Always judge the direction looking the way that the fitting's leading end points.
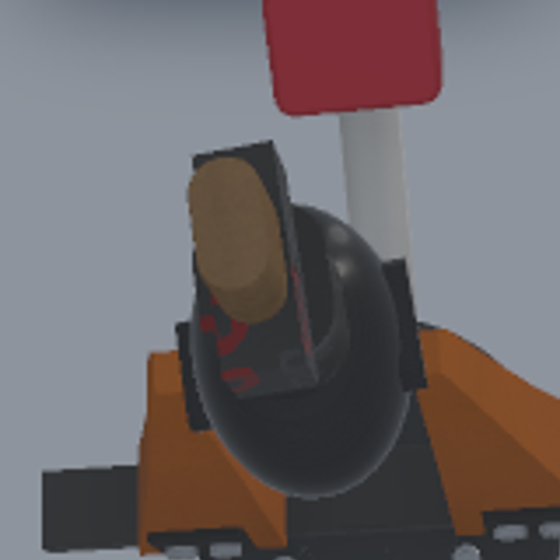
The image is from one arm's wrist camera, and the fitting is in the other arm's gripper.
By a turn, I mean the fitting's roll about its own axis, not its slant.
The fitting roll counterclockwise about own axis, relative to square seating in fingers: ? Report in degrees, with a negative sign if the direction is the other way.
-6

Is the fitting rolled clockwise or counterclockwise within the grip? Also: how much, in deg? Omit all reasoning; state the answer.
Clockwise, 6 degrees
